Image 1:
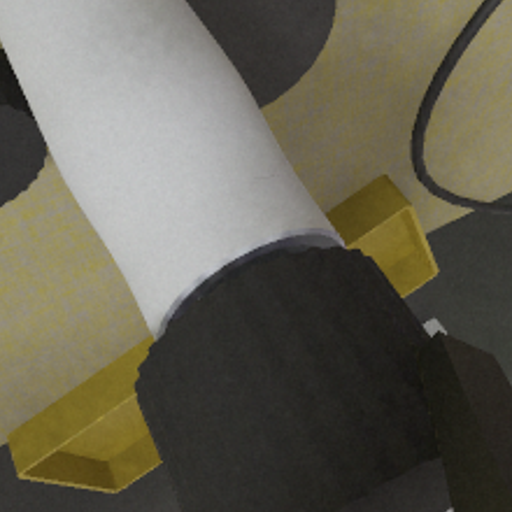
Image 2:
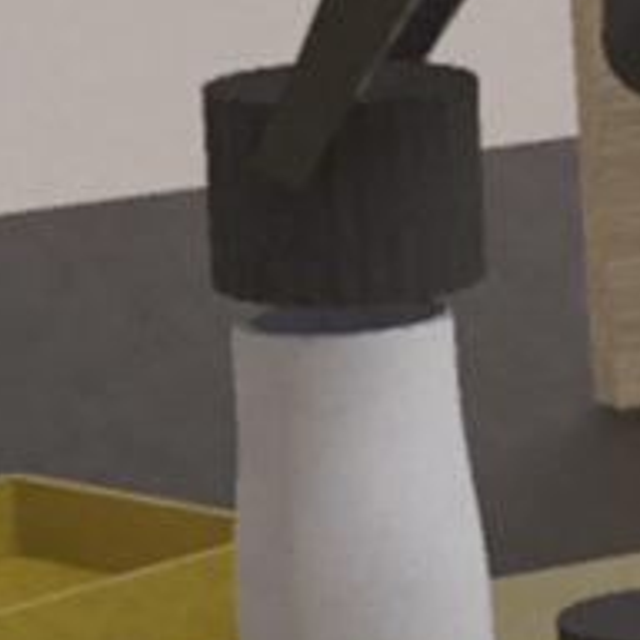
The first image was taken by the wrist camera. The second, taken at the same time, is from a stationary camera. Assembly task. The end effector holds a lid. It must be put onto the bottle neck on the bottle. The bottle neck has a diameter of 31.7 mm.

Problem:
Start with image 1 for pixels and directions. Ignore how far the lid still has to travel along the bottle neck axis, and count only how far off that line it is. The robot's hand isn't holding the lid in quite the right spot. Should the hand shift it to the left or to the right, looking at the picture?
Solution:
It should shift it to the right.
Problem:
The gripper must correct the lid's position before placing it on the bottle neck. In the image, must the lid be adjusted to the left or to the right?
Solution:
To the right
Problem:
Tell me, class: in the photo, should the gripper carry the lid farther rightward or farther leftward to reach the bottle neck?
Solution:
It should carry it farther rightward.
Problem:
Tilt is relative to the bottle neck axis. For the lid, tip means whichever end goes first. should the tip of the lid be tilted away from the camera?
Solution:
no
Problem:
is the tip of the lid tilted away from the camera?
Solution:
yes
